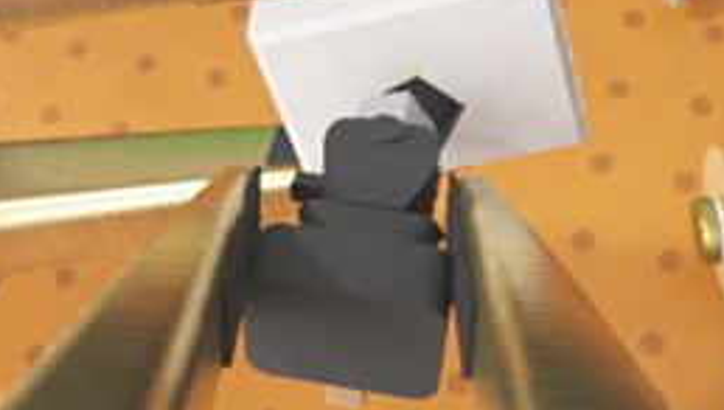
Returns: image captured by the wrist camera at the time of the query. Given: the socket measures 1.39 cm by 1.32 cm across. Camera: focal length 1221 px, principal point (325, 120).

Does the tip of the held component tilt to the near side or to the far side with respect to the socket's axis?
near side
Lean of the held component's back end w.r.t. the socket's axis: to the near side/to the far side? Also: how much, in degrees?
2° to the far side
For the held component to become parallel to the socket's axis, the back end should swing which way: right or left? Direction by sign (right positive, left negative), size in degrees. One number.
+9
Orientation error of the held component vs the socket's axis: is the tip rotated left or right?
right
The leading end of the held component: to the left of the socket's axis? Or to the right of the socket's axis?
left
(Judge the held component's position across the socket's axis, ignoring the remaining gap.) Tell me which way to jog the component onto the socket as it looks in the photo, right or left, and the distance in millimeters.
Right, 2.7 millimeters
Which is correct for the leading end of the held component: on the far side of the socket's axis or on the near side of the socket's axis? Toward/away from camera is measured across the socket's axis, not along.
near side
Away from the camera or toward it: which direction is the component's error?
Toward the camera.
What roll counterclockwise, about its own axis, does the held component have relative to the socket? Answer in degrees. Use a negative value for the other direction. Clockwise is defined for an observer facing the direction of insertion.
-18
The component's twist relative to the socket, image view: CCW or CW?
CW
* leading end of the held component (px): (395, 115)
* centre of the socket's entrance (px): (413, 117)
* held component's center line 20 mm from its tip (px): (372, 213)
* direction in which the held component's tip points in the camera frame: [0.20, -0.65, 0.73]
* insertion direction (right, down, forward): [0.05, -0.63, 0.77]
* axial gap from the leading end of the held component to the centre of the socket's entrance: 3.8 mm
